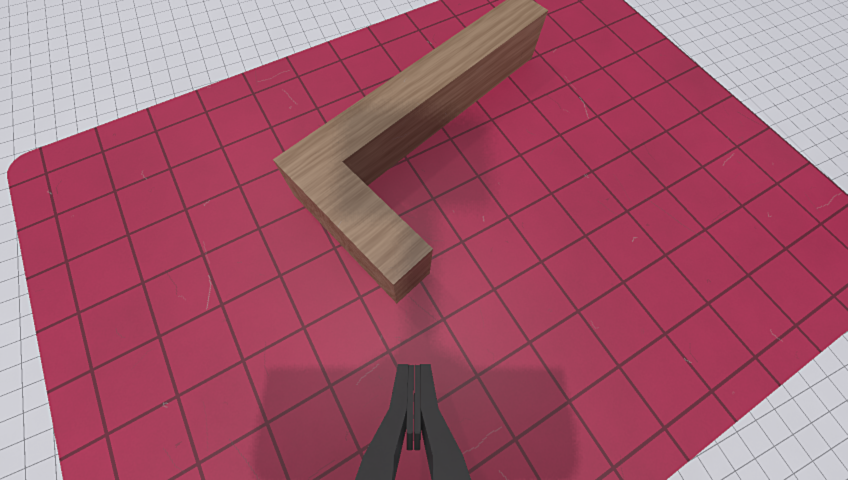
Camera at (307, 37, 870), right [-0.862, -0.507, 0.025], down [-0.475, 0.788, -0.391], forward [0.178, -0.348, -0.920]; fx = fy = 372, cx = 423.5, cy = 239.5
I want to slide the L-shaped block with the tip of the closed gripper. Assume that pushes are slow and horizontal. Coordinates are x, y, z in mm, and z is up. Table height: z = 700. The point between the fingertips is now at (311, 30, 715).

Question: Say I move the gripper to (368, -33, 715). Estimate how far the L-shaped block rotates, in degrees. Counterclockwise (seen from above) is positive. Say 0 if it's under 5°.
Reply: -9
